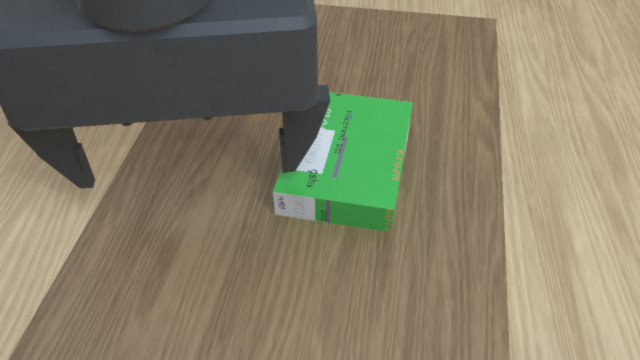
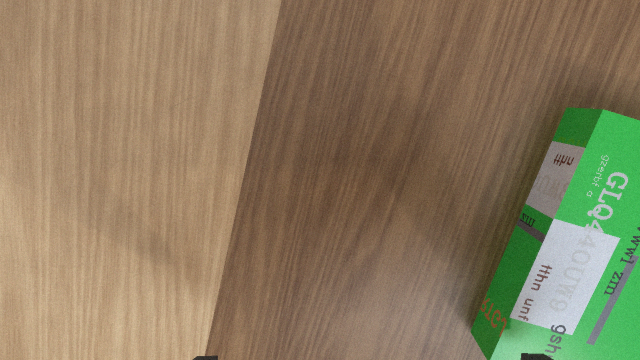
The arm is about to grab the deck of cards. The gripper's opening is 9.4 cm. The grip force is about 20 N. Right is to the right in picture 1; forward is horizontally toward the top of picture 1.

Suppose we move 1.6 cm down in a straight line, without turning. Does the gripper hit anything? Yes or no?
Yes
